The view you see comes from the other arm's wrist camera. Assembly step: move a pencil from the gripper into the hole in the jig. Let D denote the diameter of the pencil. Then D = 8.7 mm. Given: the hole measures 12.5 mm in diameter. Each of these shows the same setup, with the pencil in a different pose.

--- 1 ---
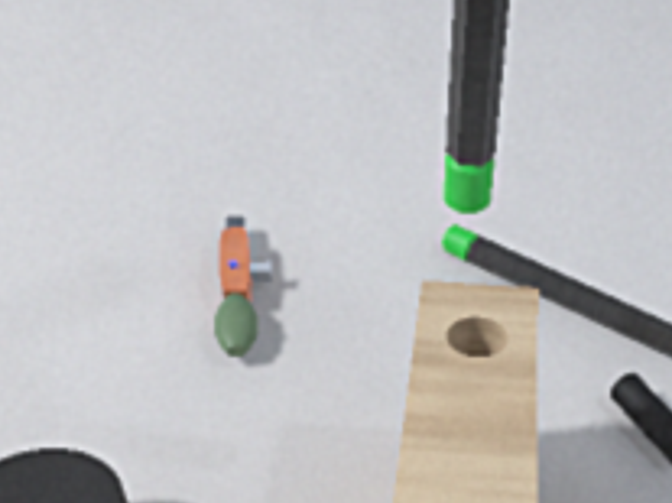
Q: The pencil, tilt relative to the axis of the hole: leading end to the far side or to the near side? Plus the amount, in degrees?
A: near side, 1 degree

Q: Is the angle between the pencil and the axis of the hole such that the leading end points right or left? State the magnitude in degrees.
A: left, 1 degree

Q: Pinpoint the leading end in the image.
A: (466,204)

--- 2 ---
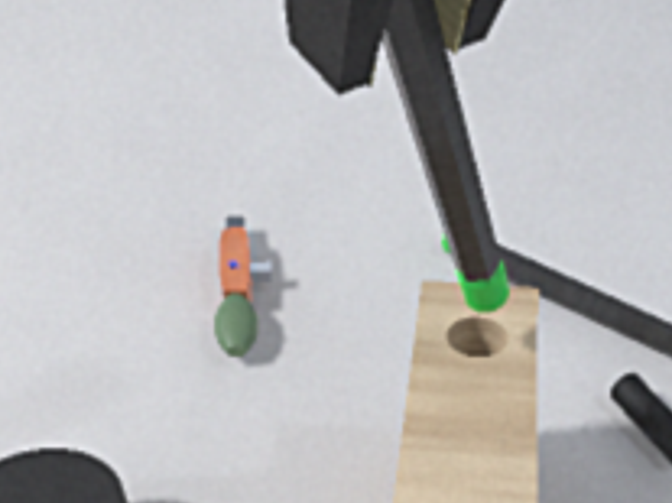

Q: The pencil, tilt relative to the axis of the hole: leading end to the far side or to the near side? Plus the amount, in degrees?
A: far side, 15 degrees

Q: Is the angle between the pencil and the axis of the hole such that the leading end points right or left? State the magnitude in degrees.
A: right, 13 degrees

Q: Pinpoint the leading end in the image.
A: (488,297)

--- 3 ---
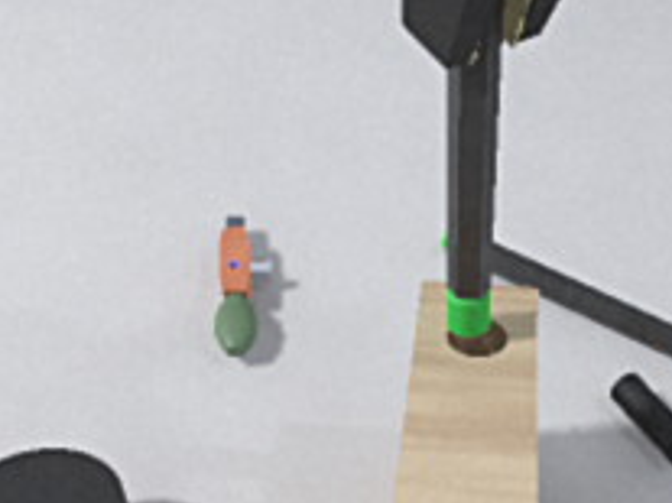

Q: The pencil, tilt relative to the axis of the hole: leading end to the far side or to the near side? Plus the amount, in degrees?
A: far side, 1 degree

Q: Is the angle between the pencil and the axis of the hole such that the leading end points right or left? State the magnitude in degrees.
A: right, 1 degree

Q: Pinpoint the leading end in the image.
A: (467,326)

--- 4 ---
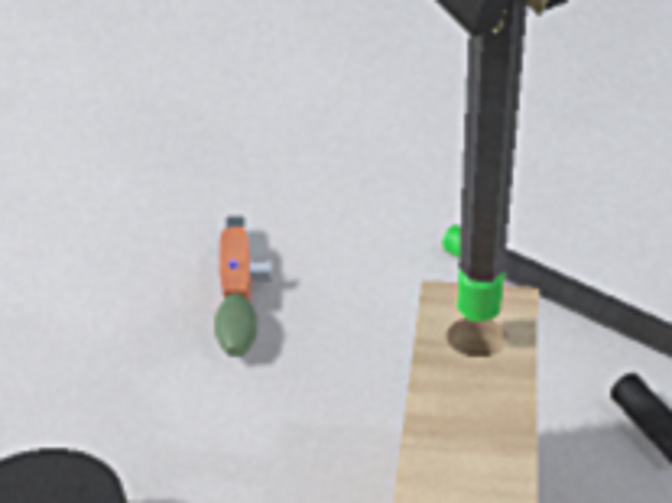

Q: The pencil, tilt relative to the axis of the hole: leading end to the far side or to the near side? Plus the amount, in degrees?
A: 0 degrees

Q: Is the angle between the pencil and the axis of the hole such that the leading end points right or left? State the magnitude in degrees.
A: 0 degrees

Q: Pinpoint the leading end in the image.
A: (478,310)

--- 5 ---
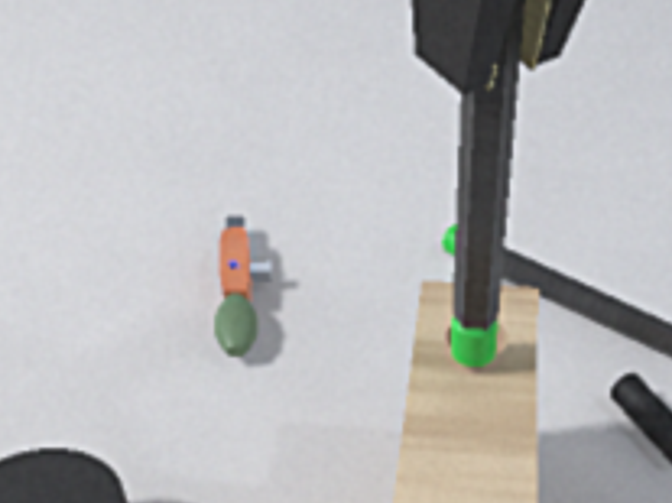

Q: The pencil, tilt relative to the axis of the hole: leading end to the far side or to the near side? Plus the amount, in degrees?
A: far side, 1 degree

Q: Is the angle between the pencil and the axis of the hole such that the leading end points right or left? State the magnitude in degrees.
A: 0 degrees

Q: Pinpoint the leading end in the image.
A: (472,355)

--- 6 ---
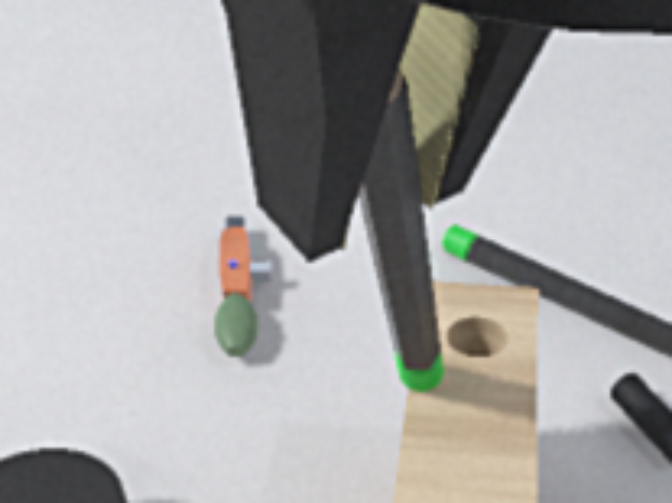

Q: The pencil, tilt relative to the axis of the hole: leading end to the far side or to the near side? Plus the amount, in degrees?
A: far side, 24 degrees

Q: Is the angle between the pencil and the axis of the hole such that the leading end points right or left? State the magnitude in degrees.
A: right, 4 degrees

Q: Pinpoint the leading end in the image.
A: (421,372)

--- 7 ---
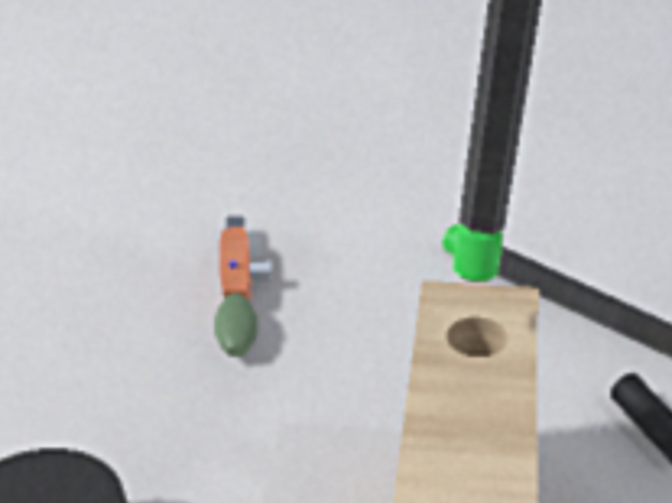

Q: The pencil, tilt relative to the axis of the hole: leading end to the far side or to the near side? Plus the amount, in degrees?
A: near side, 15 degrees

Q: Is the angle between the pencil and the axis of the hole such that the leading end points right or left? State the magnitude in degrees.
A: left, 5 degrees

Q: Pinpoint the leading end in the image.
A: (474,275)

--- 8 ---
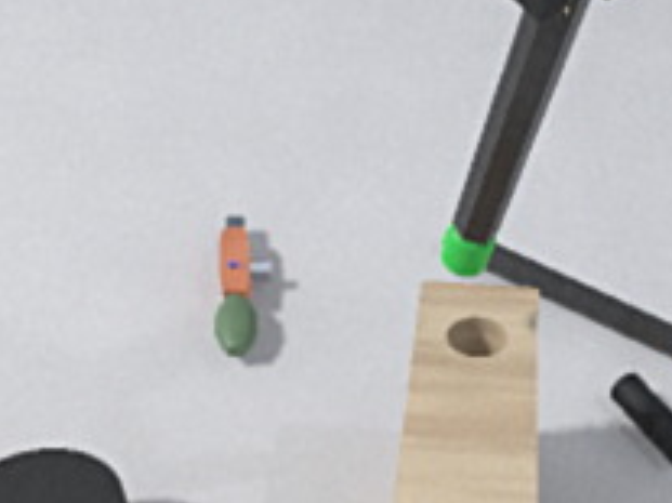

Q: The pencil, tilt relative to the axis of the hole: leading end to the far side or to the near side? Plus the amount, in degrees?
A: far side, 12 degrees

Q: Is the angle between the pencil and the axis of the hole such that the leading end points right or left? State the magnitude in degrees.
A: left, 12 degrees

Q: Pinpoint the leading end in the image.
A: (461,263)
